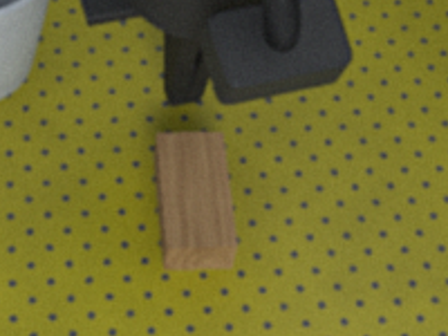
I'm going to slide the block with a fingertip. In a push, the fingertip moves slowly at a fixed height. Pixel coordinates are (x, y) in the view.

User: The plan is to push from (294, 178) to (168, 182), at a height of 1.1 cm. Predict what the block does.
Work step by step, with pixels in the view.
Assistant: In the view, it goes mostly left.
The center of mass is at (193, 199).
The push's line passes above the center of mass.
Pushing left, above the center of mass, turns it counterclockwise.
Answer: It slides, and turns counterclockwise by about 50° (seen from above).
